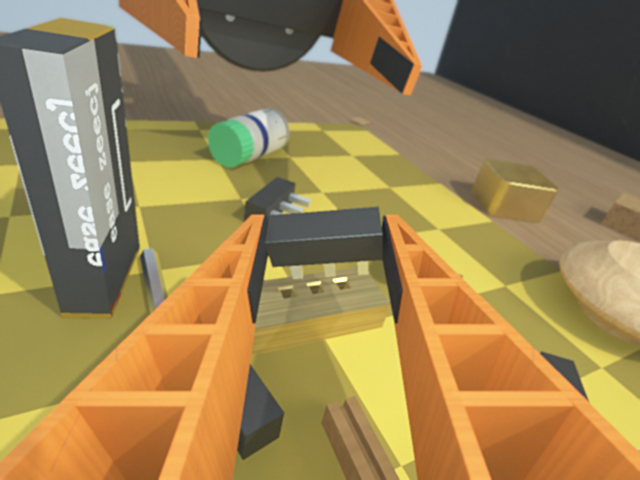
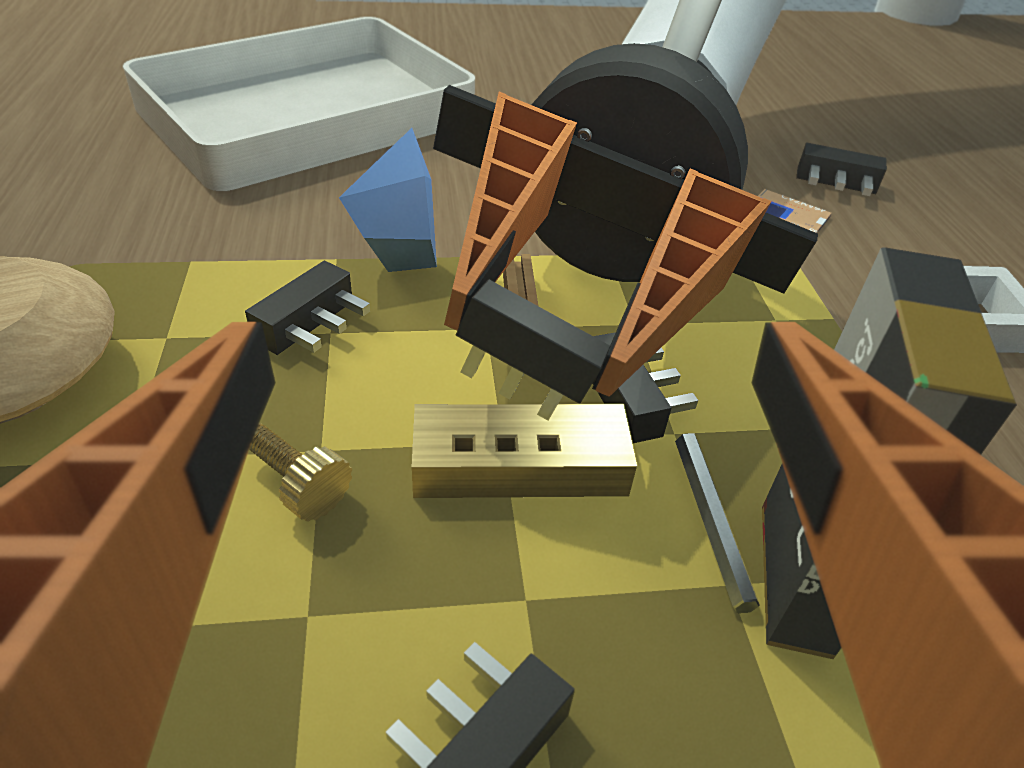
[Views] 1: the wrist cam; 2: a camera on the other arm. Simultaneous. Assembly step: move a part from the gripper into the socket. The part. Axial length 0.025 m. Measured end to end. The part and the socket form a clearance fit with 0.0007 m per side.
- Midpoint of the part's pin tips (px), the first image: (330, 272)
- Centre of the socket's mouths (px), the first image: (316, 287)
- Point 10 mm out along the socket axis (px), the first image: (320, 268)
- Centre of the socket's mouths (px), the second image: (506, 443)
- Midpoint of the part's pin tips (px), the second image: (506, 393)
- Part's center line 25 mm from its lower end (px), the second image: (543, 322)
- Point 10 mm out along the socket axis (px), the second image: (508, 418)
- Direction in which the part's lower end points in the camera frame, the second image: [-0.39, 0.74, 0.56]
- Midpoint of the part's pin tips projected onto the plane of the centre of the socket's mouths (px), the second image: (503, 425)
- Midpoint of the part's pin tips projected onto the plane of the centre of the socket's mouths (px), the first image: (324, 298)
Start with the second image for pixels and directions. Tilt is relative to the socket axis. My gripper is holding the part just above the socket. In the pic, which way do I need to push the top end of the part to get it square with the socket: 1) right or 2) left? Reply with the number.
2
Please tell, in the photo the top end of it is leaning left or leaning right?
right
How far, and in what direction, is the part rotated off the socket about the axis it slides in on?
23 degrees clockwise
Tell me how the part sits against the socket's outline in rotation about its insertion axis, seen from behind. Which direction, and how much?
Clockwise, 23 degrees
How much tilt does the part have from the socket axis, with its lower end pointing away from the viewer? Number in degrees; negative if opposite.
-7
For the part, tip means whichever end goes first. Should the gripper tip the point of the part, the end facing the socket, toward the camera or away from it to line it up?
Away from it
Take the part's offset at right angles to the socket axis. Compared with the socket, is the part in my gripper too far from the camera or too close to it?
It's too far from the camera.
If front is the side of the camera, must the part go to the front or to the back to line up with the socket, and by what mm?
To the front, 6 mm.
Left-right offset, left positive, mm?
1 mm
